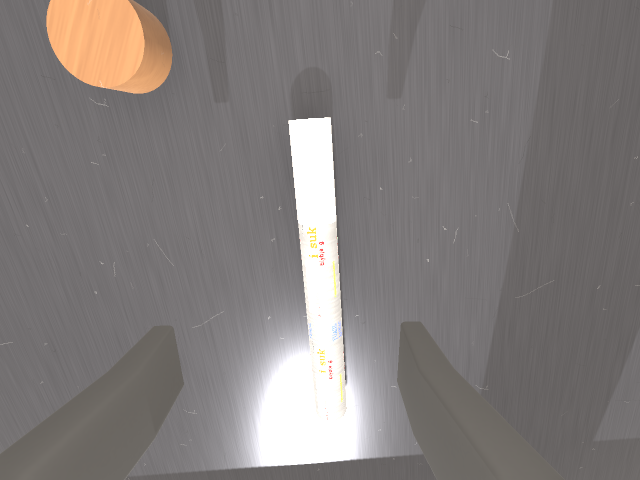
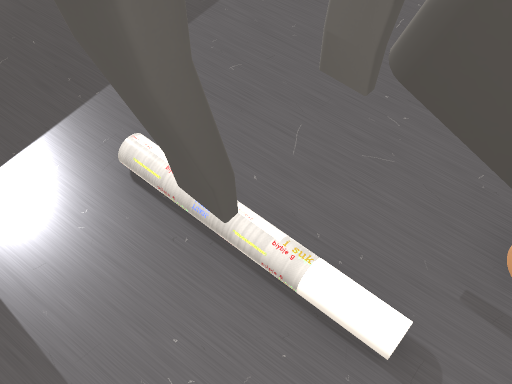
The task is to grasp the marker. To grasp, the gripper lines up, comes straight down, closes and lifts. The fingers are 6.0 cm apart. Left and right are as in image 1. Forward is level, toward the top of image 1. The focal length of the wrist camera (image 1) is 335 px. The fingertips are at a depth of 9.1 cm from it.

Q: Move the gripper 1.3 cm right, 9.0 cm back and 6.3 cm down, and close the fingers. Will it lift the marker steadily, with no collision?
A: No
